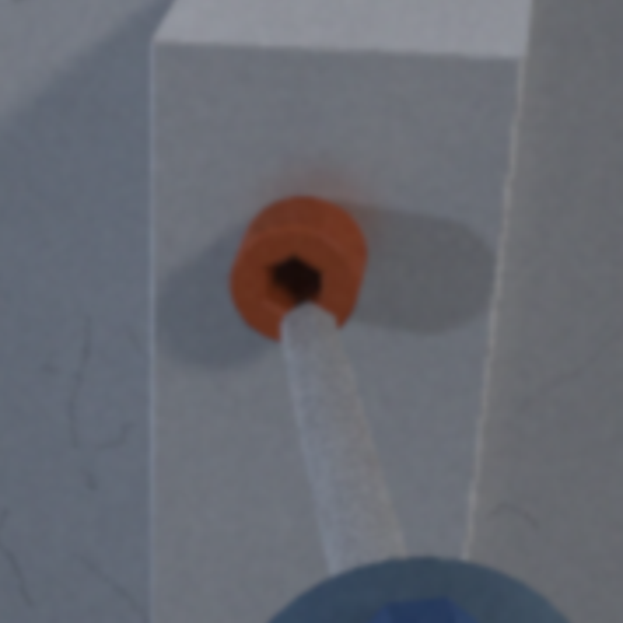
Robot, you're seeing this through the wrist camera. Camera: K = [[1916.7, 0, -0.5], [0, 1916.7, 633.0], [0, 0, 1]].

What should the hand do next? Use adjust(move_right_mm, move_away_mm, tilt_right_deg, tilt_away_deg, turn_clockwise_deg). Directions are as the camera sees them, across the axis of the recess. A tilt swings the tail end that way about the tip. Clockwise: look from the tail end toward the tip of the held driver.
adjust(-2.2, 0.8, -9, 12, 0)
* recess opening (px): (292, 288)
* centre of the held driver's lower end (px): (307, 328)
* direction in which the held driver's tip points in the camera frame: [0.06, -0.45, 0.89]
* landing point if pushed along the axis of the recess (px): (319, 287)
